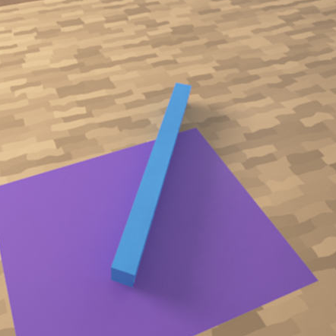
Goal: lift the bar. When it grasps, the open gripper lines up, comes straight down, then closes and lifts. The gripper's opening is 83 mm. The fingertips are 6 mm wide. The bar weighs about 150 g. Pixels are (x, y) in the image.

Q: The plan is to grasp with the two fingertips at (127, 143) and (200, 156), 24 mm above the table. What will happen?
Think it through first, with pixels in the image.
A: Way in: clear.
The fingers overlap it by 6 mm from their tips.
Width at the pads: 21 mm
Once gripped, the pads press on it about 5° from head-on.
Weight: about 150 g
Center of mass: (158, 165), 17 mm horizontally from the middle of where it's gripped
The pads can hold that.
Answer: It's held firmly, and lifts cleanly.
